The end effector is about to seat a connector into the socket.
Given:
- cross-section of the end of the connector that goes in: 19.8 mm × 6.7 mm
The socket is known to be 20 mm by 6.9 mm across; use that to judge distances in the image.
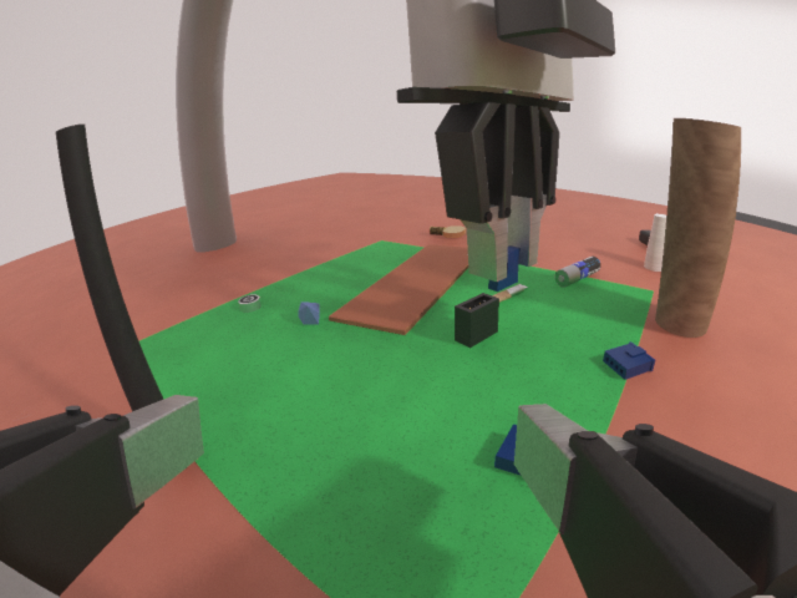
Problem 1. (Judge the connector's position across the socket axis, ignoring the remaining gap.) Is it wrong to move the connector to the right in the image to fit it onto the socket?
Yes
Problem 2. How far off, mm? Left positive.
-15 mm
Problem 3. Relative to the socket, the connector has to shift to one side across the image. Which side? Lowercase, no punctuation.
left
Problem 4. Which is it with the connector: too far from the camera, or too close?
Too far from the camera, 8 mm.
